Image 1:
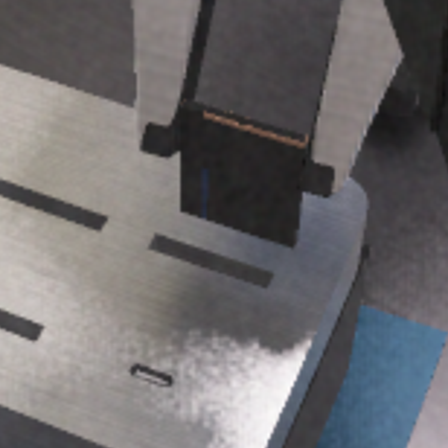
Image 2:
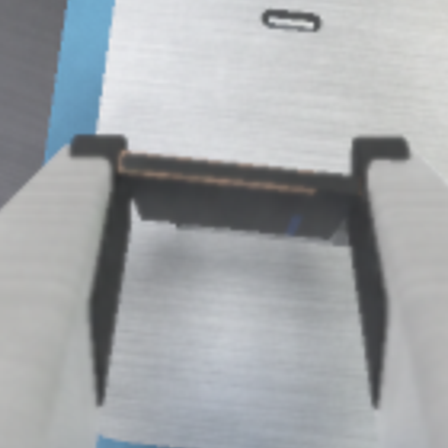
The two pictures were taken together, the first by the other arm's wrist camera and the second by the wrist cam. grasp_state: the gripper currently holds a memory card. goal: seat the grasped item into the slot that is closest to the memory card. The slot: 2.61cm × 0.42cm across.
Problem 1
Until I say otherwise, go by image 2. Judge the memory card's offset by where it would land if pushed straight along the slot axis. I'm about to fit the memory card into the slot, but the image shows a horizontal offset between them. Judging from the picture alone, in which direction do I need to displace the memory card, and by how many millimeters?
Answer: Right, 5.0 mm.
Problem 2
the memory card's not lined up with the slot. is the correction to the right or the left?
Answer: to the right
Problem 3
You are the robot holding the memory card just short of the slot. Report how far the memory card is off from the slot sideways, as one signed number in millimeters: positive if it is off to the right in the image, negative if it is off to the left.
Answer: -5.0 mm
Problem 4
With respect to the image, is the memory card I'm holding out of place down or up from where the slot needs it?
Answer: down
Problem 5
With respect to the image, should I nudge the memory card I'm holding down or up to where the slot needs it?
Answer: up
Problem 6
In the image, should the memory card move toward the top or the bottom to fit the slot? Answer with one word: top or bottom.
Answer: top
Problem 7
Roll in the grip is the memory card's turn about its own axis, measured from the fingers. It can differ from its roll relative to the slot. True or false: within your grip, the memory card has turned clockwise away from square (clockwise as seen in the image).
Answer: True
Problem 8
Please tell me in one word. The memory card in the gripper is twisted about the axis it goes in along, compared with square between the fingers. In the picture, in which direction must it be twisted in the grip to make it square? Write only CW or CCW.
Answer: CCW
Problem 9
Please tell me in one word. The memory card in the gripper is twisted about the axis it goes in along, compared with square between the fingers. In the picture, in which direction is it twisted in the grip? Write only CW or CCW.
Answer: CW
